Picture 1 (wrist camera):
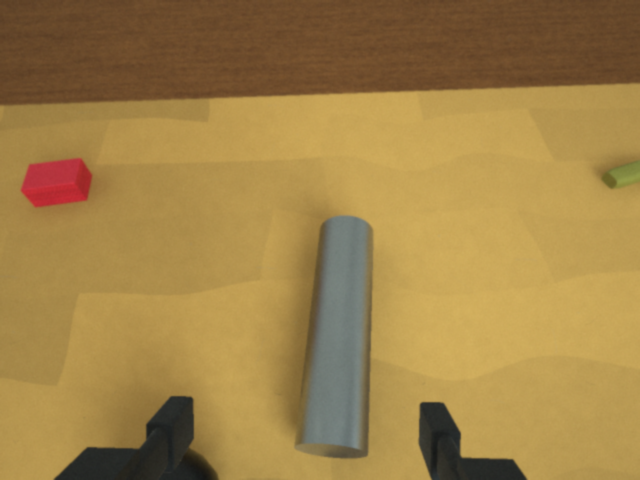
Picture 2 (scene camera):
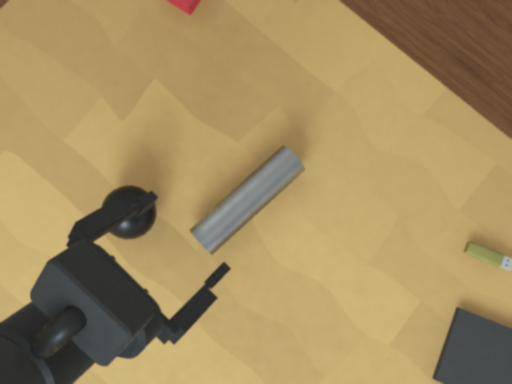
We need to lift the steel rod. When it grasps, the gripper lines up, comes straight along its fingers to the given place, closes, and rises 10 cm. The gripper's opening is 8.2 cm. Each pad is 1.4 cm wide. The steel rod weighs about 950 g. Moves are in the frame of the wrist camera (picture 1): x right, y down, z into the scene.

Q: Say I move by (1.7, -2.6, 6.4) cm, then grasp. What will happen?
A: It slips out of the fingers as they lift.

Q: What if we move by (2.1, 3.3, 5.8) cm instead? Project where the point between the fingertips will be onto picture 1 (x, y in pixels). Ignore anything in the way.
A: (351, 437)

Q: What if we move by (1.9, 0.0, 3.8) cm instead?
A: (350, 385)
